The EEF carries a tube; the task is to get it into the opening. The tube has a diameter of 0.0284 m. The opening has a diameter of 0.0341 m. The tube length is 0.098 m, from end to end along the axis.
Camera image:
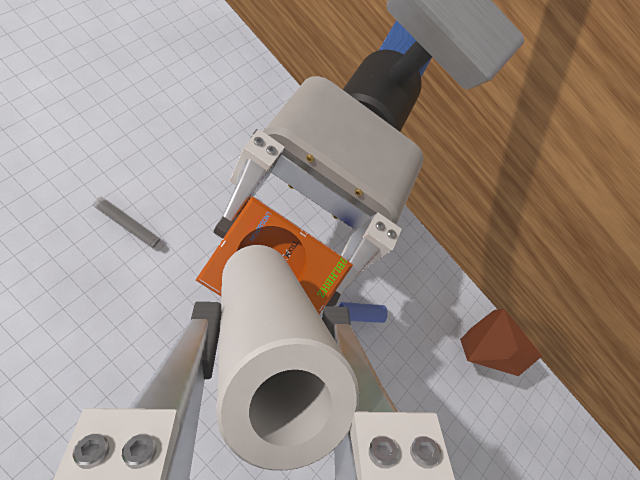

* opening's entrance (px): [271, 261]
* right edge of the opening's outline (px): [306, 261]
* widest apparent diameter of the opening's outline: 72 px
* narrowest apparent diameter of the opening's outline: 70 px
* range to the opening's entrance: 20.2 cm
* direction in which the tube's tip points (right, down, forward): [-0.21, -0.17, 0.96]

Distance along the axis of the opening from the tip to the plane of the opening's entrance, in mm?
Unclear from nearly end-on: roughly 18 to 40 mm. A side view would settle it.
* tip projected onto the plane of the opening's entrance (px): [259, 269]

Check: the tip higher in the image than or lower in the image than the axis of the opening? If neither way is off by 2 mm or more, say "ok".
lower

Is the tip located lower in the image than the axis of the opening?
yes

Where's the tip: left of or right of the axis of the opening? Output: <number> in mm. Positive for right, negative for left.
-5.5

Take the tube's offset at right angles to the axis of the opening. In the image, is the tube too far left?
Yes

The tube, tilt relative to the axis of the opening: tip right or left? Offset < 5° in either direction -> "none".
left

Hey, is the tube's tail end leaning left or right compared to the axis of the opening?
right

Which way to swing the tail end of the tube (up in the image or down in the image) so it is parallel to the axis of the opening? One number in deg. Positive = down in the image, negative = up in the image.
-6

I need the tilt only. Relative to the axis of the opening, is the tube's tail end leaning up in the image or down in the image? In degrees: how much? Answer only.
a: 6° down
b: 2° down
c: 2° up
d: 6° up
a
